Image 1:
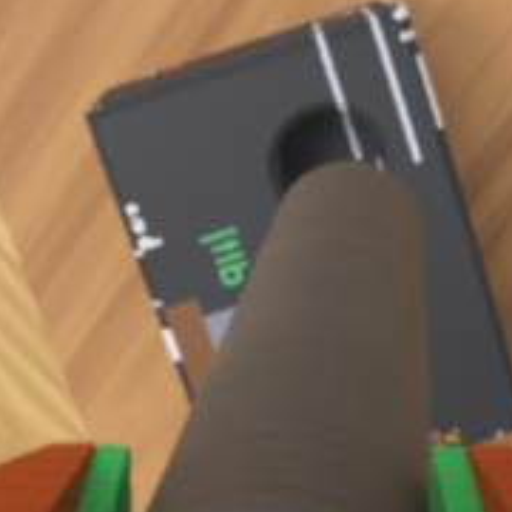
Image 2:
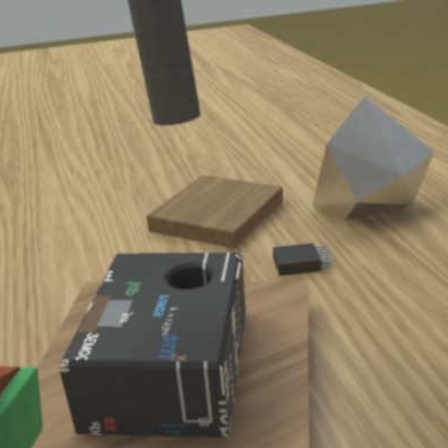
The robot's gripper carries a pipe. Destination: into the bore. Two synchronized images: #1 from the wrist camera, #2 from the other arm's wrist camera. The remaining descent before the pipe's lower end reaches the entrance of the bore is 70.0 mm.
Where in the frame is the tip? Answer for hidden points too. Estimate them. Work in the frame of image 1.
(349, 233)
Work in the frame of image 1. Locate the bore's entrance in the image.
(331, 164)
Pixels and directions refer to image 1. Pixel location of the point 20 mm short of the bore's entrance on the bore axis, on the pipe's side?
(335, 186)
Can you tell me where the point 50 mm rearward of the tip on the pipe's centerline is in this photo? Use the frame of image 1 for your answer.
(324, 361)
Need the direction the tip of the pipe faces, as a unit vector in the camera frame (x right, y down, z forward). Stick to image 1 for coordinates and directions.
[0.11, -0.25, 0.96]
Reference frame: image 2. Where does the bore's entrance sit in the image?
(189, 275)
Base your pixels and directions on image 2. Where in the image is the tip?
(176, 118)
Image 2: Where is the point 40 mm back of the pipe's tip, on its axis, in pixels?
(156, 9)
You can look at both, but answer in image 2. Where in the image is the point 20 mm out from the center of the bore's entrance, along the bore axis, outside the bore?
(185, 235)
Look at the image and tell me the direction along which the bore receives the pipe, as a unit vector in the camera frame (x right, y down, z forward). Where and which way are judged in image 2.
[0.06, 0.86, 0.52]
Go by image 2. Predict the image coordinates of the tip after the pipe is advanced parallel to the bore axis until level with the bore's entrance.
(193, 271)
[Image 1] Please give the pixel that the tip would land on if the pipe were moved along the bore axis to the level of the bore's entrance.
(330, 141)
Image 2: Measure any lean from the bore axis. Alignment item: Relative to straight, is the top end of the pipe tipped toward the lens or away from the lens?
The top end is tipped 3° away from the lens.
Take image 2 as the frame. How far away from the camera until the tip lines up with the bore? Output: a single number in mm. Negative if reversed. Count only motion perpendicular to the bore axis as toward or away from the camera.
-3.7
